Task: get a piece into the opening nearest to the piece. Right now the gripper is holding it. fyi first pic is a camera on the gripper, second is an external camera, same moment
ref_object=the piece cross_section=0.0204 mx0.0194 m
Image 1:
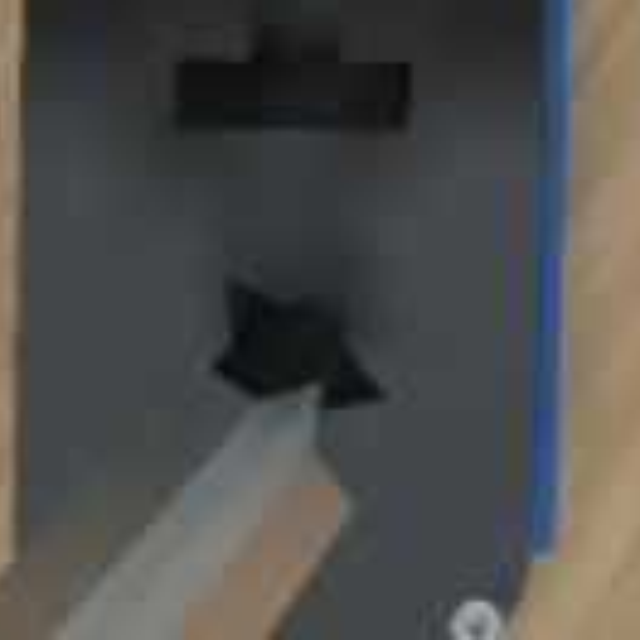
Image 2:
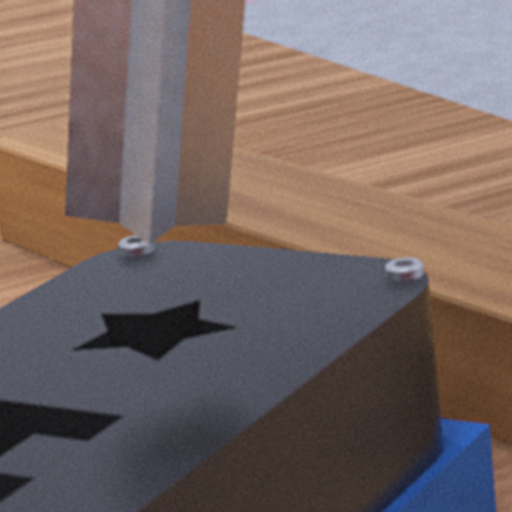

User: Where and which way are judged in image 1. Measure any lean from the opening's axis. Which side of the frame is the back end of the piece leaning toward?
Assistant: Left
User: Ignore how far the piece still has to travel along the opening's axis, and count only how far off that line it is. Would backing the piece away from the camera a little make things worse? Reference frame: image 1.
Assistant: Yes
